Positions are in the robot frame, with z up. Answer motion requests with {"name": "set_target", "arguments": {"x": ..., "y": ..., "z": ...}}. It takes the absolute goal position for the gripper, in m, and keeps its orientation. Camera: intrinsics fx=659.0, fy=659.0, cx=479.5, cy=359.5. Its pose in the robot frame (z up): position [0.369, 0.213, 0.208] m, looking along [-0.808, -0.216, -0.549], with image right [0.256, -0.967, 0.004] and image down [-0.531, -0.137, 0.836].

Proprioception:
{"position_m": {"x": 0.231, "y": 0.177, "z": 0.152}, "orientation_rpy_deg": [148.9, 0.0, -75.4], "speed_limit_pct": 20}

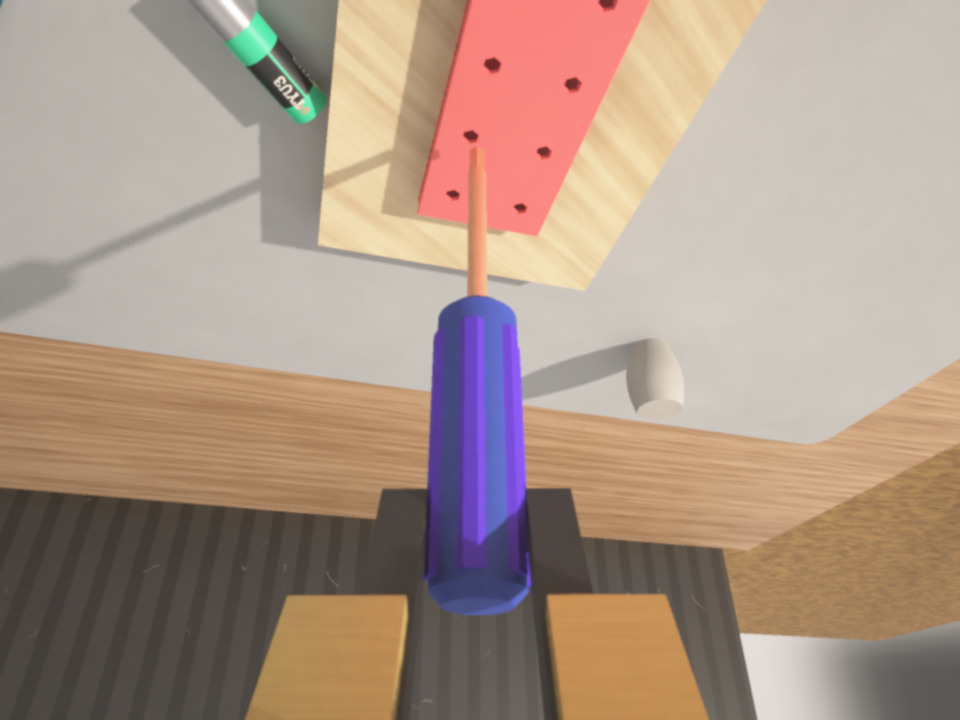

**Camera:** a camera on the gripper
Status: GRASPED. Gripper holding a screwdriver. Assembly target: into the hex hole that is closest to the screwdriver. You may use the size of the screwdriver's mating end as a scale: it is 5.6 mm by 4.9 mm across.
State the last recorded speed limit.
20%
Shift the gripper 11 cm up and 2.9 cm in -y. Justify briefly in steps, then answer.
Now at {"x": 0.231, "y": 0.177, "z": 0.152}
Move by {"x": 0.000, "y": -0.029, "z": 0.110}
x: 0.231 + 0.000 = 0.231
y: 0.177 - 0.029 = 0.148
z: 0.152 + 0.110 = 0.262
Answer: {"name": "set_target", "arguments": {"x": 0.231, "y": 0.148, "z": 0.262}}
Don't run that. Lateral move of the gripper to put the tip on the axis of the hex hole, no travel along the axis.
{"name": "set_target", "arguments": {"x": 0.230, "y": 0.179, "z": 0.152}}
